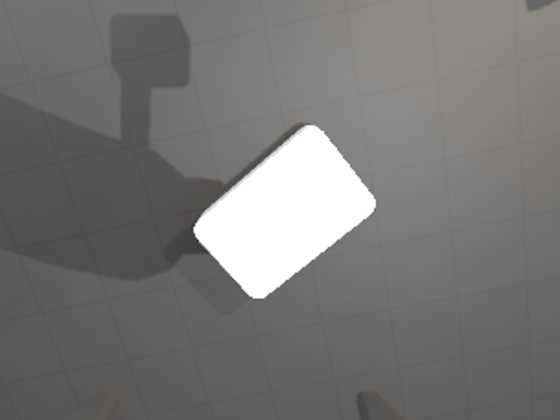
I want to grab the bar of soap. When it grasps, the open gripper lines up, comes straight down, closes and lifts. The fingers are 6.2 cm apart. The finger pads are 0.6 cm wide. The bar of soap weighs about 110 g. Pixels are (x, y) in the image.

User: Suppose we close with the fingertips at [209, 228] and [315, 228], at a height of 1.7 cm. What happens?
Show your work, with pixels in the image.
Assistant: Way in: a finger hits the bar of soap at [317, 229].
Answer: A finger hits the bar of soap on the way in.
